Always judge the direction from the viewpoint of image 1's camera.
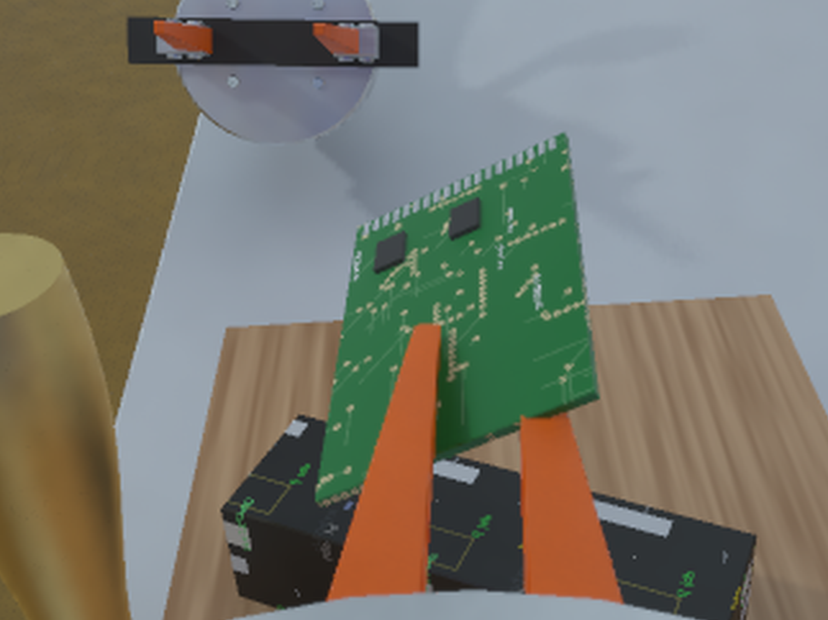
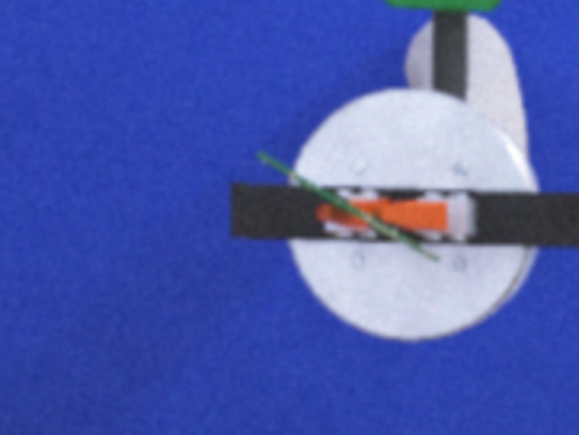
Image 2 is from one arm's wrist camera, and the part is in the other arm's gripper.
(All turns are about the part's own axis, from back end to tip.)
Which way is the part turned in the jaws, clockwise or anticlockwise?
anticlockwise
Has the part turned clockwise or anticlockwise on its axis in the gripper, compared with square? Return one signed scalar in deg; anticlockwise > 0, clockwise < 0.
+29
